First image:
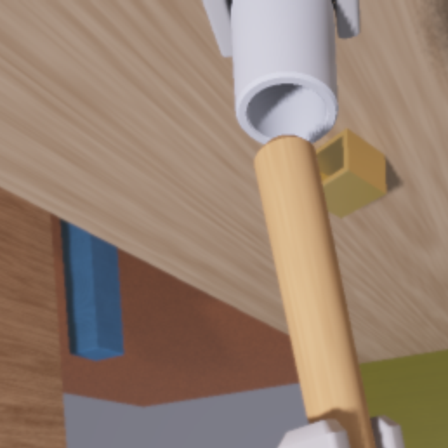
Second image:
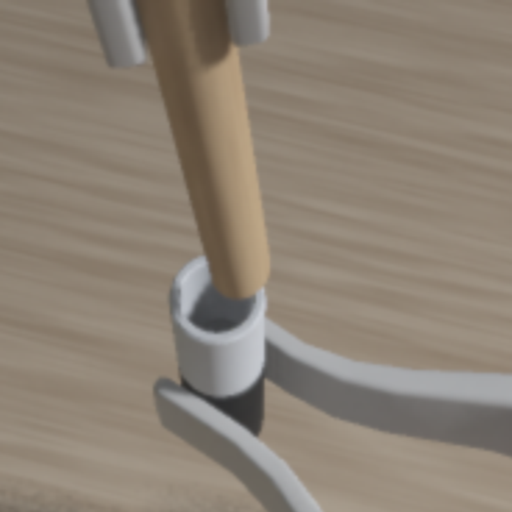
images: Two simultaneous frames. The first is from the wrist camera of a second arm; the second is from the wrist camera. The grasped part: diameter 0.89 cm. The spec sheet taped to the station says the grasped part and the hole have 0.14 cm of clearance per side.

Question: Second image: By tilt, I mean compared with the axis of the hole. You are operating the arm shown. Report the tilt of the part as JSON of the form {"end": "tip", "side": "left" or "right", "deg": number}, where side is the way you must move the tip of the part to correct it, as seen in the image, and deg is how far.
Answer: {"end": "tip", "side": "left", "deg": 7}
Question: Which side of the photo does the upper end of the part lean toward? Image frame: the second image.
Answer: The left.
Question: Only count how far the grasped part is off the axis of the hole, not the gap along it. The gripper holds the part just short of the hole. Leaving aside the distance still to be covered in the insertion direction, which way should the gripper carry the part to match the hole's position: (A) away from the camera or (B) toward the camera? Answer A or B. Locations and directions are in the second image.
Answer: A
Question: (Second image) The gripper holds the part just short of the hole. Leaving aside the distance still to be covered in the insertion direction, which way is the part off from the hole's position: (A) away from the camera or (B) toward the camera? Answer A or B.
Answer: B
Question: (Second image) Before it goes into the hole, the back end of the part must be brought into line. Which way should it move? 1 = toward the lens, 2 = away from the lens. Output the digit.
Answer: 2
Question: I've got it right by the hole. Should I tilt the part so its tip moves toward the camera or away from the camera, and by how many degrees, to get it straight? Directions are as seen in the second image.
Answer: Tip toward the camera, 6°
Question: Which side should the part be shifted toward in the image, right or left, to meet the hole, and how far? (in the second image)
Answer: Left, 3.9 mm
